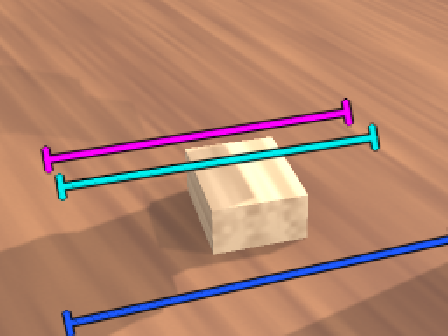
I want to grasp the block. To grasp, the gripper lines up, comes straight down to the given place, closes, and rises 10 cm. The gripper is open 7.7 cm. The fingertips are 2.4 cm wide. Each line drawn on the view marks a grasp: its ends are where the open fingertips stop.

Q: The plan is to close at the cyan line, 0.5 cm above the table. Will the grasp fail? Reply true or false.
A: false
